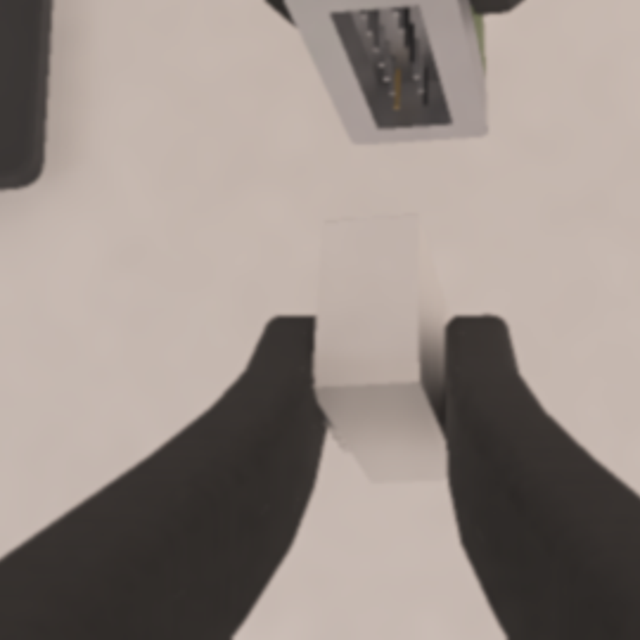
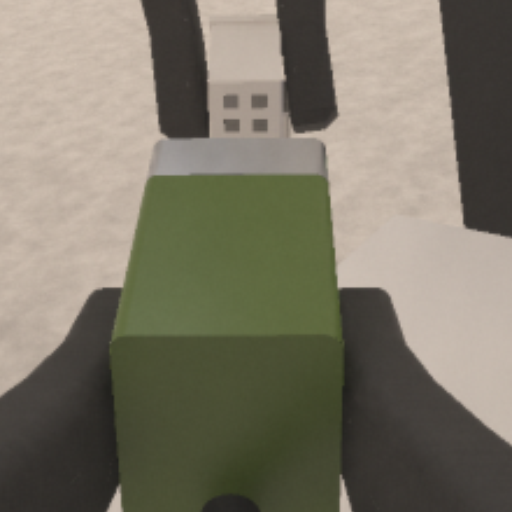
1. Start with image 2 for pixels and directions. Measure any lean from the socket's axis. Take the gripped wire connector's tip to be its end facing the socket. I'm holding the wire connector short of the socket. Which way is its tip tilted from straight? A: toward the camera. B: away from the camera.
B
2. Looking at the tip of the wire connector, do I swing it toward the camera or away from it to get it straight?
Toward
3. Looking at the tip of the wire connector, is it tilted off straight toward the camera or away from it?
Away
